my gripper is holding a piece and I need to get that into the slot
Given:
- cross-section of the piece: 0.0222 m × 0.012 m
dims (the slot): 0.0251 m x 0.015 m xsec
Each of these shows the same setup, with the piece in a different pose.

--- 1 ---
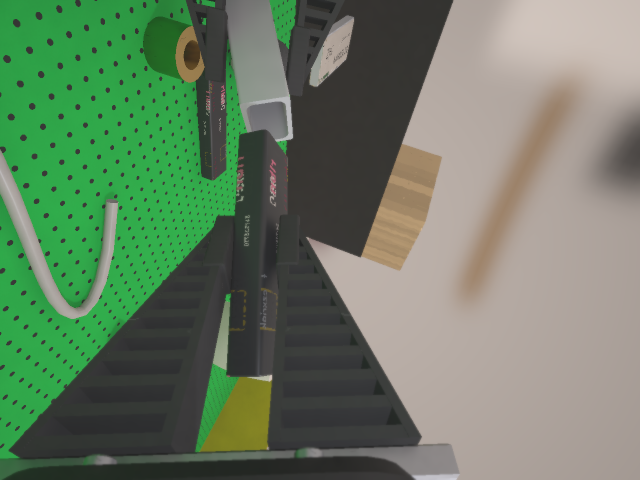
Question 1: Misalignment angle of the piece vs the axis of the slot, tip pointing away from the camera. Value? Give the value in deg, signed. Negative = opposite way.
+2
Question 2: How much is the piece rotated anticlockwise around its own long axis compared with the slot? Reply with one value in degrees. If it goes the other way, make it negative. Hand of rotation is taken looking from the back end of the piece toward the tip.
+18
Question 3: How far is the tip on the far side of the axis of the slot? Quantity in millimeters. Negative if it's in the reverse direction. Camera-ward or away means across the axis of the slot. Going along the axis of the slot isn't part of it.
-0.3
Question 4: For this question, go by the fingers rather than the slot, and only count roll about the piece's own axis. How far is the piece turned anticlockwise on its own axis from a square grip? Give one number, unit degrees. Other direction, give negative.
+18

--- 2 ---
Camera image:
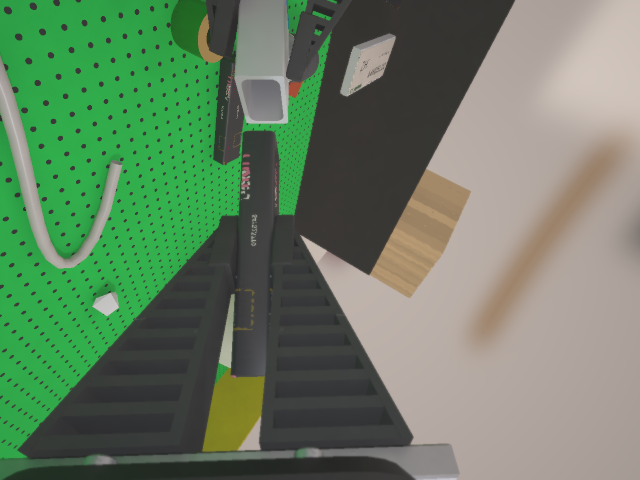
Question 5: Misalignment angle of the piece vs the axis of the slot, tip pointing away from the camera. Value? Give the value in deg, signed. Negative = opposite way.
0
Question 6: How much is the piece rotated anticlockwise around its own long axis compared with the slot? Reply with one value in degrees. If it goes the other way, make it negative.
0
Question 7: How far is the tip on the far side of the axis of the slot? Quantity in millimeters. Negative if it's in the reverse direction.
0.0
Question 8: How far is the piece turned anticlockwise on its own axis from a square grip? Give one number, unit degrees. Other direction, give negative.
0

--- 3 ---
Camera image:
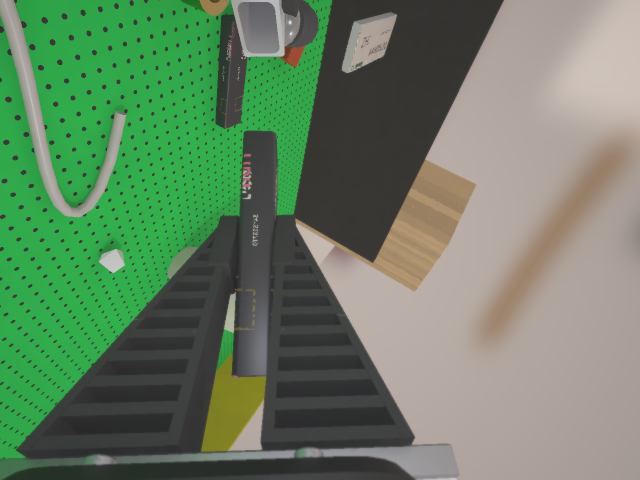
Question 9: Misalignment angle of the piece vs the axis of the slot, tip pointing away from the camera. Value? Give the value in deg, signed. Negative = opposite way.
0
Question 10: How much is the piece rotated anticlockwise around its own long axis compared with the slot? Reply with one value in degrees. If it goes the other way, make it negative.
-4
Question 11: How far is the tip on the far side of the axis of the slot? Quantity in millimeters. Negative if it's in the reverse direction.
+4.5
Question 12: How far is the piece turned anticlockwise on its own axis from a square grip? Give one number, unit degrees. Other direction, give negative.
-3

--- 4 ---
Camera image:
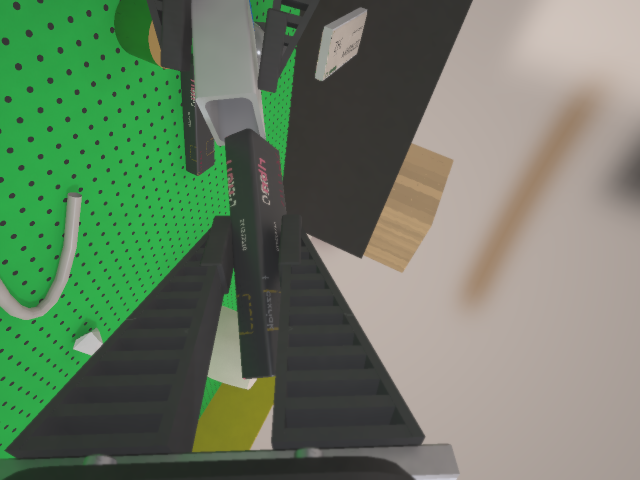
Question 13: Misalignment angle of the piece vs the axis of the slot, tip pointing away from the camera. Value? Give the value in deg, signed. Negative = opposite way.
0
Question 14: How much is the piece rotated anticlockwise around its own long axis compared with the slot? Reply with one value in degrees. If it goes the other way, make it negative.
+26
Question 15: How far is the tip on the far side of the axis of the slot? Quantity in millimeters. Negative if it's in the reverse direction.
+14.8
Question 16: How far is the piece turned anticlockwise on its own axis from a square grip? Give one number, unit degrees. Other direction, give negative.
+26

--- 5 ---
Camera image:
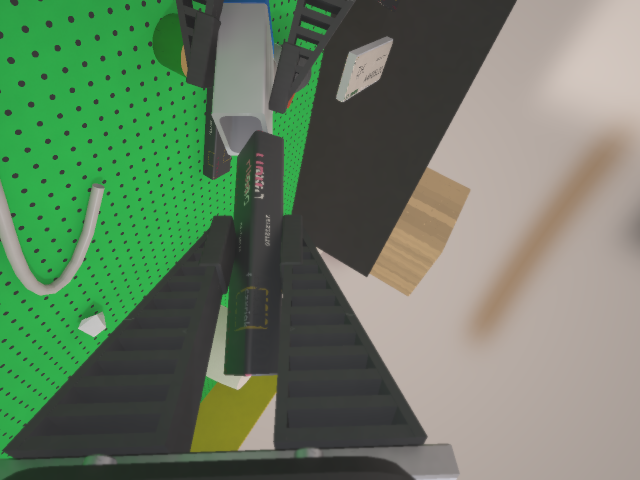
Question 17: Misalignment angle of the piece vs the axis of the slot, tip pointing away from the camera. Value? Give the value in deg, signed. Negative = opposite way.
+2
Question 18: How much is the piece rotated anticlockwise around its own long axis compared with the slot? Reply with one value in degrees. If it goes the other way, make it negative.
-29
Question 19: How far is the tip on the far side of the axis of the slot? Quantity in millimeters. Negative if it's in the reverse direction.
+2.1
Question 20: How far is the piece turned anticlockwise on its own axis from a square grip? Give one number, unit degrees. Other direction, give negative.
-29

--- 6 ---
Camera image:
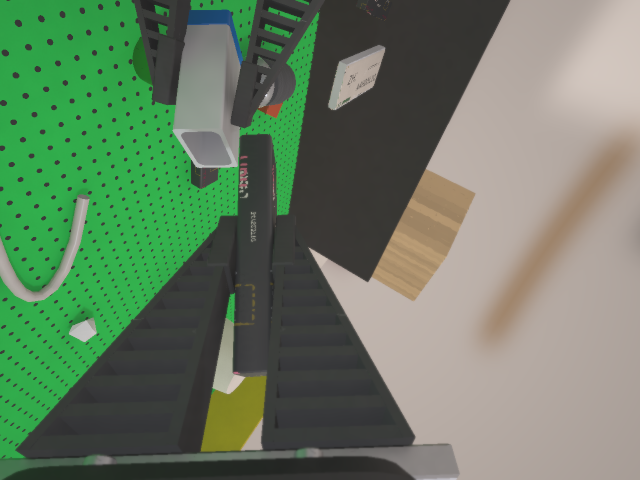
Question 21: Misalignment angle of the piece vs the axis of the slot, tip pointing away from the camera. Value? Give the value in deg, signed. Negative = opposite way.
+6
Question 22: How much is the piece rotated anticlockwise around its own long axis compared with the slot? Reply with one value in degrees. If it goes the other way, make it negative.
-1
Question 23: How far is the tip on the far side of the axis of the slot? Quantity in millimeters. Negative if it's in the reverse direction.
-7.6
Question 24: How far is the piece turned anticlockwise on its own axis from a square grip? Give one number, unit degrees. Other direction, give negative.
0

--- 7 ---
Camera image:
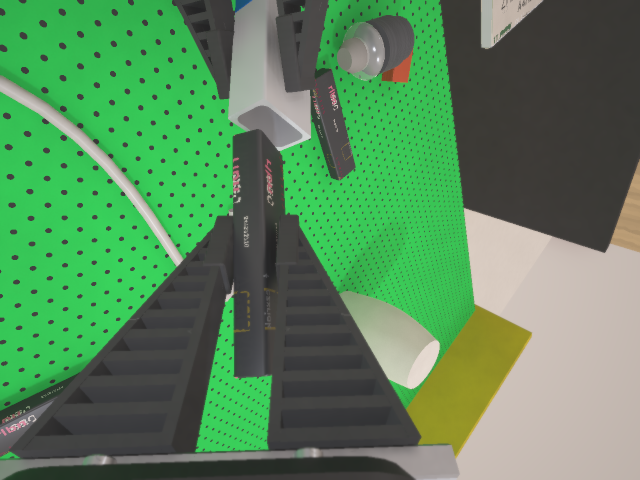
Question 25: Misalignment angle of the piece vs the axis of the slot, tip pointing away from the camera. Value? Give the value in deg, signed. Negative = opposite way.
0
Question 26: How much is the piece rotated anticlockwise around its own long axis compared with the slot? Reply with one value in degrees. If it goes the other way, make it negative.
-17
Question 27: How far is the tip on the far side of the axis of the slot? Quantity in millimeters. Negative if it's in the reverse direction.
+4.4
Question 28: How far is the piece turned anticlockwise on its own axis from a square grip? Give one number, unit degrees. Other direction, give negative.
+18

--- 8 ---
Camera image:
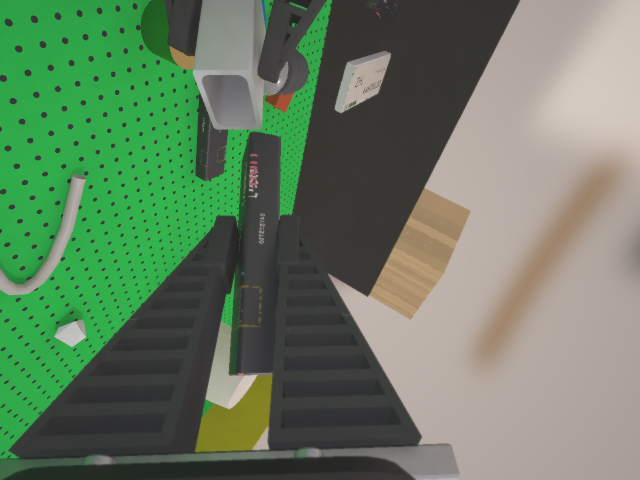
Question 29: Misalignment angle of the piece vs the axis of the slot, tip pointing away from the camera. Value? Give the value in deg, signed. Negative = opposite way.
0
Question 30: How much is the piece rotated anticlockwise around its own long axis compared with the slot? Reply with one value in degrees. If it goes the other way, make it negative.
-18
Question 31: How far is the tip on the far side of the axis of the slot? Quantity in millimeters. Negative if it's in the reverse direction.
+17.1
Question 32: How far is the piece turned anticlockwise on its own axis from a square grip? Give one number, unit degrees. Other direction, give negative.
-18
